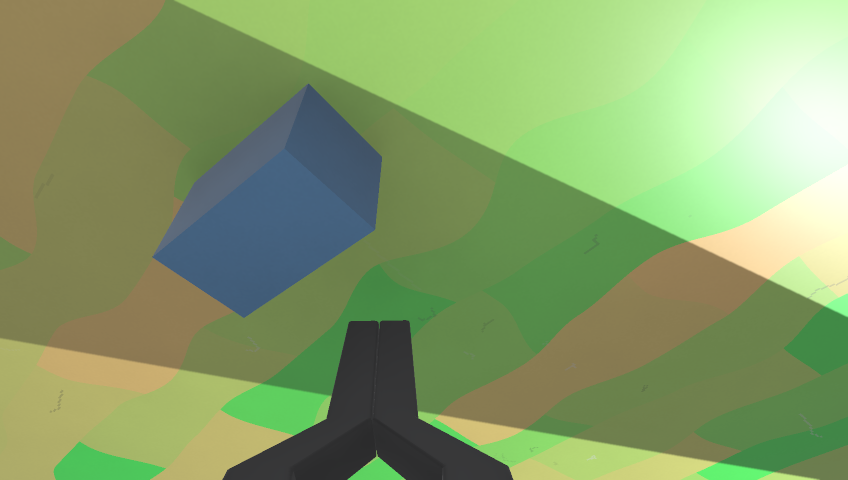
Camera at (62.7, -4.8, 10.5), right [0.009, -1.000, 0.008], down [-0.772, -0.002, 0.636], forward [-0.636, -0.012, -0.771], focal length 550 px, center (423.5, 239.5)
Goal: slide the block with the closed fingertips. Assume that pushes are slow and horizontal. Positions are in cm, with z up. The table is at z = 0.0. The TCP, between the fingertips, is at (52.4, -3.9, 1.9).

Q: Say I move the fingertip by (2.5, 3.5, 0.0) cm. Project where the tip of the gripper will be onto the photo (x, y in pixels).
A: (207, 265)

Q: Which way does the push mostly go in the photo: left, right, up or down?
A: left

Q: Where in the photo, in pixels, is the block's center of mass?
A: (275, 203)

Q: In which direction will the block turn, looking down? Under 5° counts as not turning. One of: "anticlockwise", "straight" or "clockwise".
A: clockwise
